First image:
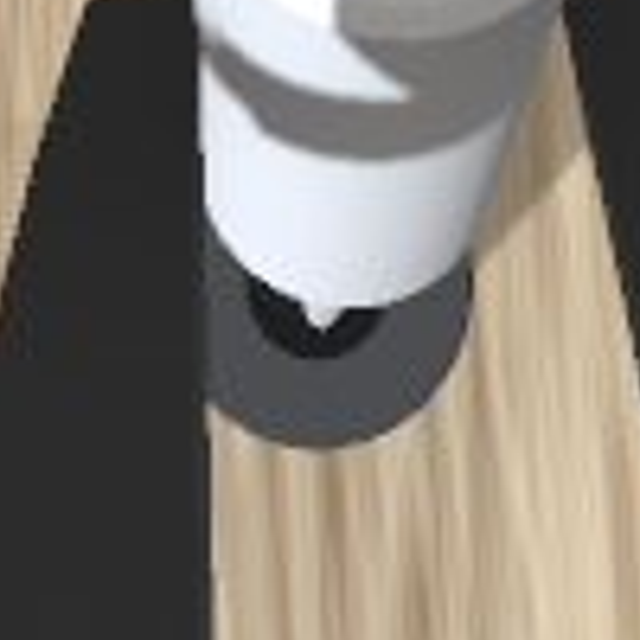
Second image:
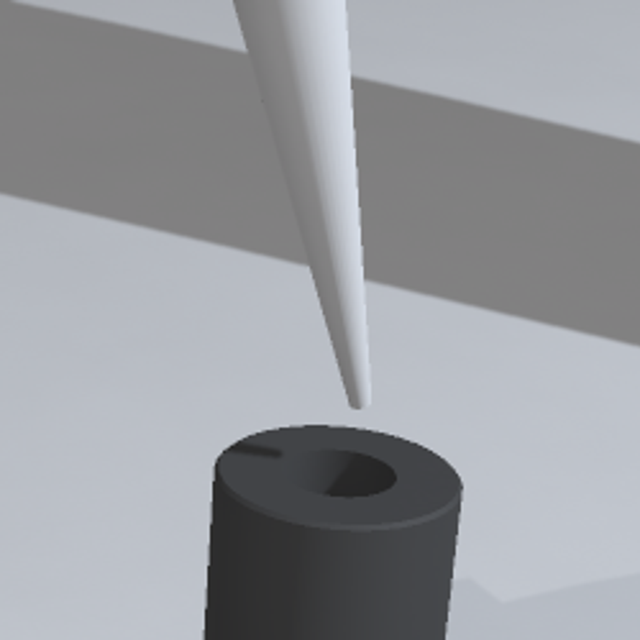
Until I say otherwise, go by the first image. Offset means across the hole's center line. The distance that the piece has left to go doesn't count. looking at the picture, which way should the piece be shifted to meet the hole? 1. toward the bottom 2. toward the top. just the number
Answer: 2
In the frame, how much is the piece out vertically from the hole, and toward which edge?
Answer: 1.7 mm, toward the bottom edge
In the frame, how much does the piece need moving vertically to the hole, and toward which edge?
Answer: 1.7 mm, toward the top edge
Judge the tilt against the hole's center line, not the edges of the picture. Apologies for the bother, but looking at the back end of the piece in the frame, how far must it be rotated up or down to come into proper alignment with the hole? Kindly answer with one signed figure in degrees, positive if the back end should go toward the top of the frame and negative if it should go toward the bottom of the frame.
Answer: -14.7°
